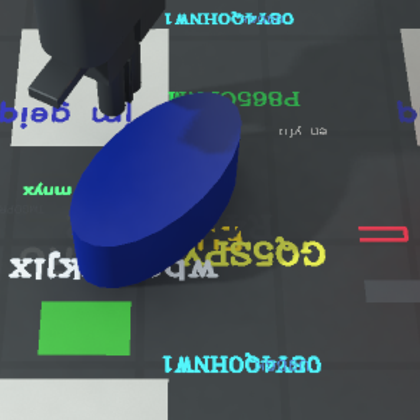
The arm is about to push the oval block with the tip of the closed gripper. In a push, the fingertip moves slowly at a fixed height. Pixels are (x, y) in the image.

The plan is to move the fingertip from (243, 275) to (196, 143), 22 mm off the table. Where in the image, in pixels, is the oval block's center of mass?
(158, 189)

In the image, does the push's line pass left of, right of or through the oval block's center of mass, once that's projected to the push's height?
Right of it

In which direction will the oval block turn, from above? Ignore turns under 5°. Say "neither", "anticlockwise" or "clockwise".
anticlockwise
